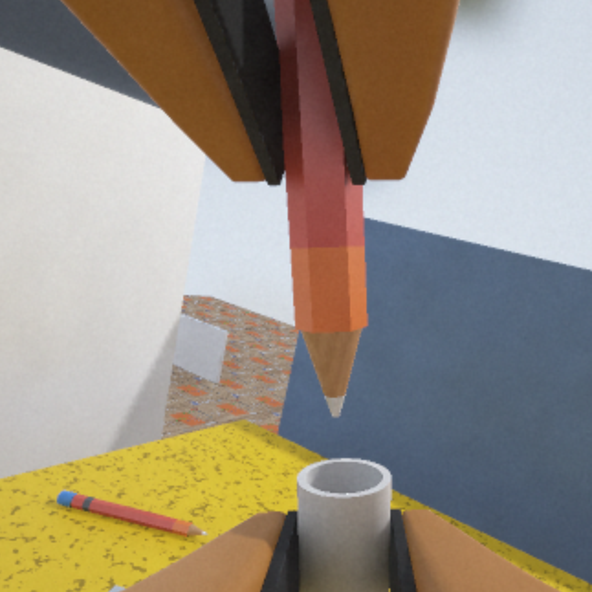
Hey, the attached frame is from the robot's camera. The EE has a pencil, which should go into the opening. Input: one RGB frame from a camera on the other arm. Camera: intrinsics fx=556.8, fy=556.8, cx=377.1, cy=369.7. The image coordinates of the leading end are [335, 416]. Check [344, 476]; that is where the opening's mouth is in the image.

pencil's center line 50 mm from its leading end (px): [317, 51]
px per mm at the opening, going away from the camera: 2.6
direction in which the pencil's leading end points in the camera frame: [0.03, 0.98, 0.22]
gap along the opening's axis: 11.2 mm
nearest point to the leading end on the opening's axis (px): [344, 410]
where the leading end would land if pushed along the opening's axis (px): [336, 484]

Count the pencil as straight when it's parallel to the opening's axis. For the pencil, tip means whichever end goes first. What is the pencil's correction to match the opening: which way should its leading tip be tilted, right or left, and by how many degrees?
Left, 2 degrees

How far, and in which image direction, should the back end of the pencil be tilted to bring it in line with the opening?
2° to the right

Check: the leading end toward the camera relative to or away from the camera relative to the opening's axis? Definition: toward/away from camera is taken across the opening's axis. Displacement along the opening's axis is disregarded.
toward

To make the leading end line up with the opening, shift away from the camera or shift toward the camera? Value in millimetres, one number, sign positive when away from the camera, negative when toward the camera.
+3.1
